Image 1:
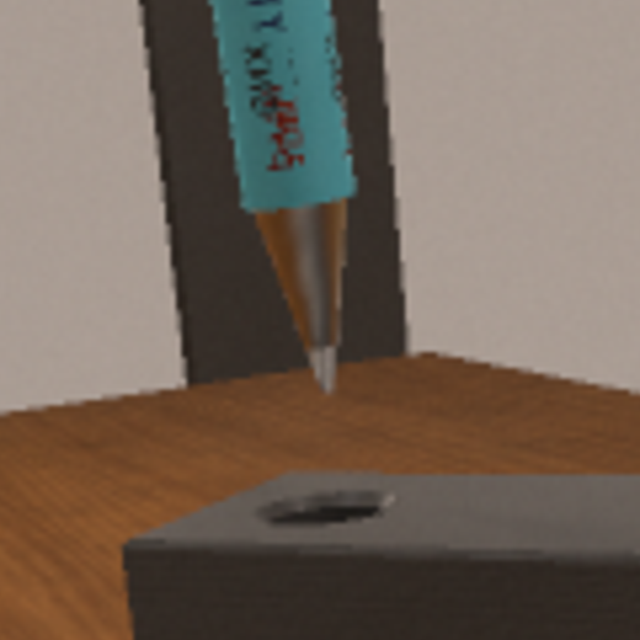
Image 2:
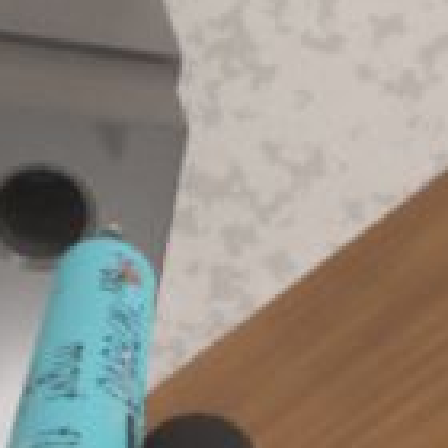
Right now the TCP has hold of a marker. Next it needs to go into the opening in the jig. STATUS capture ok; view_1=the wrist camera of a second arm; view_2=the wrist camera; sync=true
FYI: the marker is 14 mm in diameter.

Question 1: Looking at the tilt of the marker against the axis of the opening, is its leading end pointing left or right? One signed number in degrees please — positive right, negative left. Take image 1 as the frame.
3
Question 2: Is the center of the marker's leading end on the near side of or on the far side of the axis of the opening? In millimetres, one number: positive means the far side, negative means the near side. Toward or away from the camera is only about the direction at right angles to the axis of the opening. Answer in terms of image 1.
12
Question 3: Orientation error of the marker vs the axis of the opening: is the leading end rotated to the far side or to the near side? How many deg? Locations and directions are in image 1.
Far side, 5°
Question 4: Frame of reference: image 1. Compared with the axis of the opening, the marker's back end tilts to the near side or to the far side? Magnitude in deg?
Near side, 5°
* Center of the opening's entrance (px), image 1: x=326, y=507
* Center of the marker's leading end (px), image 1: x=328, y=391
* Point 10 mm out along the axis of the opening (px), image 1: x=318, y=428
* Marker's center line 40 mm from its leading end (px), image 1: x=280, y=70
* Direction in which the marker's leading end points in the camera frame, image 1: [0.13, 0.92, 0.36]
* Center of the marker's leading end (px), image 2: x=114, y=228
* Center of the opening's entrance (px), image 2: x=39, y=217
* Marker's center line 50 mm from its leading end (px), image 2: x=90, y=363
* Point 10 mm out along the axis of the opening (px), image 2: x=38, y=238
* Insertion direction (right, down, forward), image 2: [0.06, -0.30, 0.95]
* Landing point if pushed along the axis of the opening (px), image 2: x=111, y=202
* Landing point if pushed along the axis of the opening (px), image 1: x=337, y=488
